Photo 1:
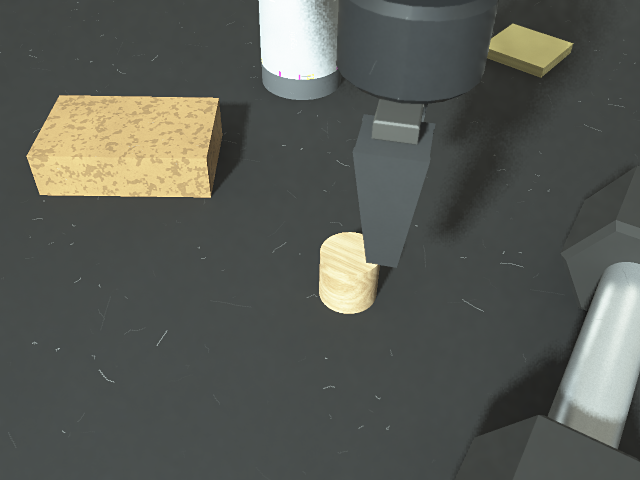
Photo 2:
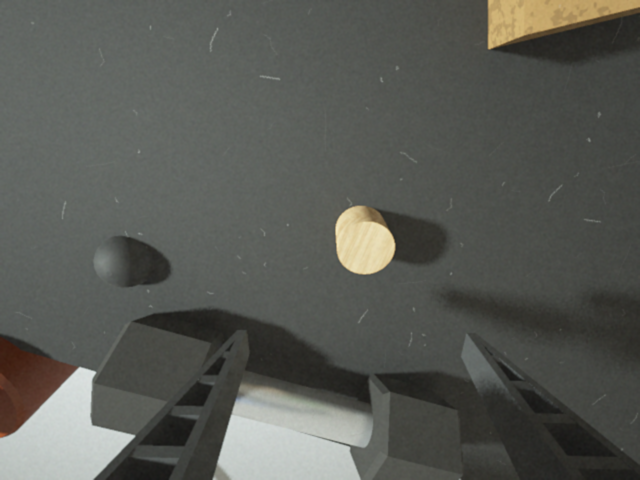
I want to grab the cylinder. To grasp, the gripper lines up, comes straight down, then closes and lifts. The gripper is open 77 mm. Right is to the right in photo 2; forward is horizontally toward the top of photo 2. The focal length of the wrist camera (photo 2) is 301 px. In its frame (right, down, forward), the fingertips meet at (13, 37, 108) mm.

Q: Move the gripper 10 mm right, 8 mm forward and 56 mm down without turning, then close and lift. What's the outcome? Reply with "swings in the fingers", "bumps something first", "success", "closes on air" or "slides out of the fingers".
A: success

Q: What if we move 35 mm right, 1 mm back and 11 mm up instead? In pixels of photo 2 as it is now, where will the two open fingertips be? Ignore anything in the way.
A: (348, 369) and (589, 373)

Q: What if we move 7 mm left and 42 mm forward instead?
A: (212, 234) and (465, 236)

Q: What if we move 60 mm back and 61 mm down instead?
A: (281, 348) and (404, 350)

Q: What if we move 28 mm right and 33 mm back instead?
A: (325, 407) and (519, 411)
